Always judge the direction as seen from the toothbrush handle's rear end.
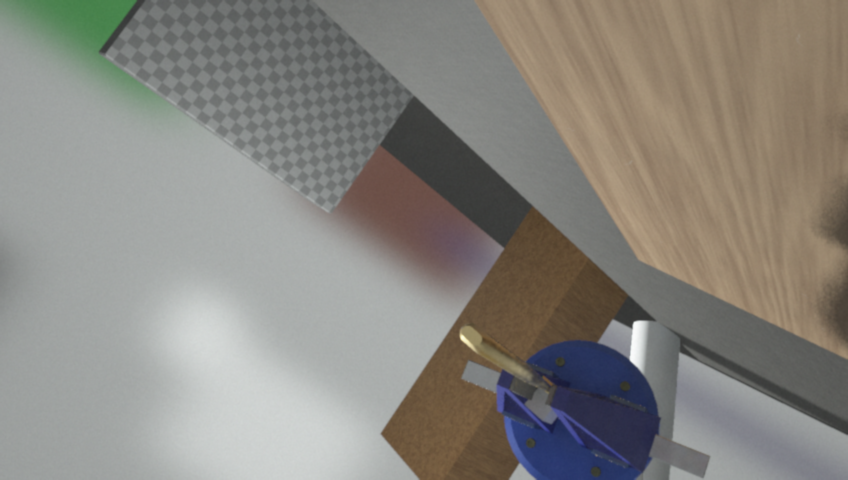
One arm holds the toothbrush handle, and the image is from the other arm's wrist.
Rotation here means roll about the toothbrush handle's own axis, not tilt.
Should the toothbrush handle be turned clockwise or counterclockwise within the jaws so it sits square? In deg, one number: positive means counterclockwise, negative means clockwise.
-19.4

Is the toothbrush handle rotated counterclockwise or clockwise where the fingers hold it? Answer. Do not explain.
Counterclockwise
